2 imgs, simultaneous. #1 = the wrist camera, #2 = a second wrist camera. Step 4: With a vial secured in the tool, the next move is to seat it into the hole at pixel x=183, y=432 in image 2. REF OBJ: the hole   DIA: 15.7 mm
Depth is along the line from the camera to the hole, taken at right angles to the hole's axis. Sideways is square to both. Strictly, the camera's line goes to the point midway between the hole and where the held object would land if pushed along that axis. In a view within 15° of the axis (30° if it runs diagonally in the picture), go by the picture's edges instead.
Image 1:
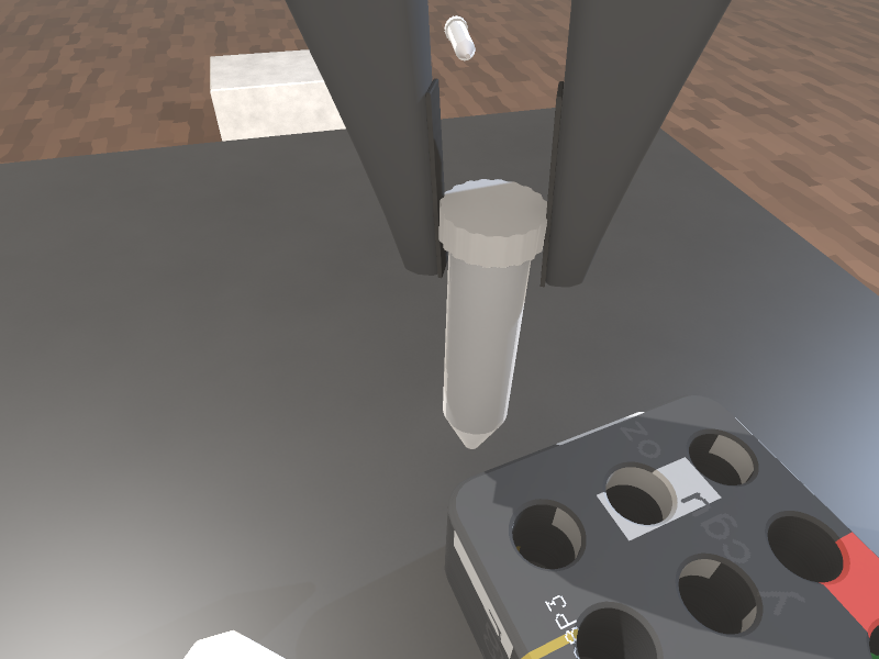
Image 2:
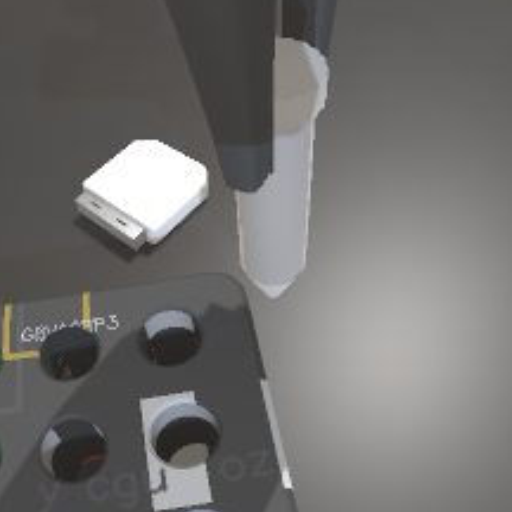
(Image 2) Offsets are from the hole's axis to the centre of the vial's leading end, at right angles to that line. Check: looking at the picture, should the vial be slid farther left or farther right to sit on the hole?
Farther left
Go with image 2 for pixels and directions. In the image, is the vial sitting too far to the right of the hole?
Yes
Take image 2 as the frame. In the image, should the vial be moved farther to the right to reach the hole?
No
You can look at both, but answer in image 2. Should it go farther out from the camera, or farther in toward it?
Farther in toward the camera, 33.8 mm.
